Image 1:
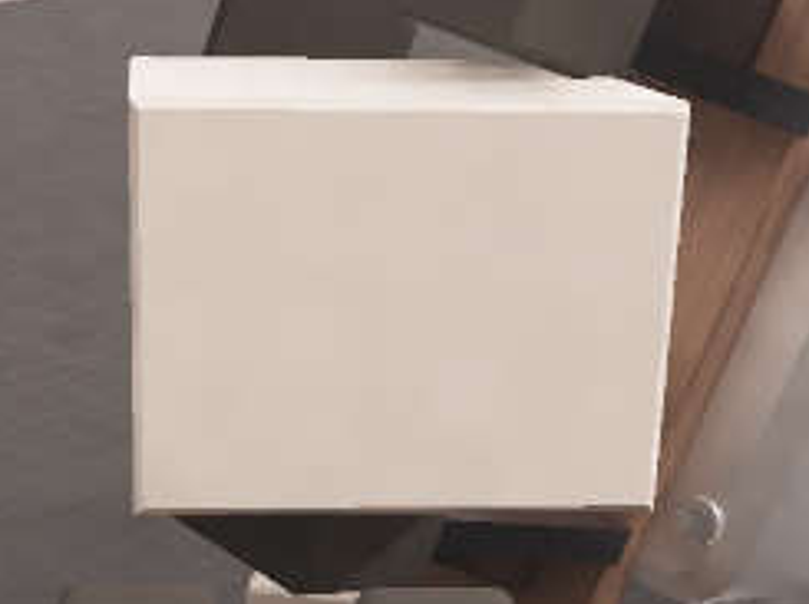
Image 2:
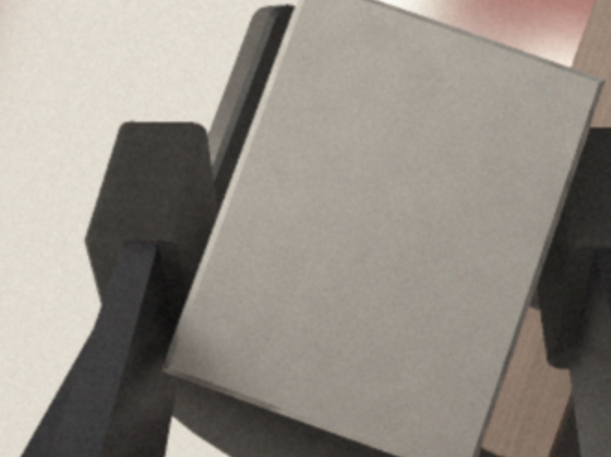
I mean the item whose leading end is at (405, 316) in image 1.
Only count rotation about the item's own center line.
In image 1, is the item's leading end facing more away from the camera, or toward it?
Toward

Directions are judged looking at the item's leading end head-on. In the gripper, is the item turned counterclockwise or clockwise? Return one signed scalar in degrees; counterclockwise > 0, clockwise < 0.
19
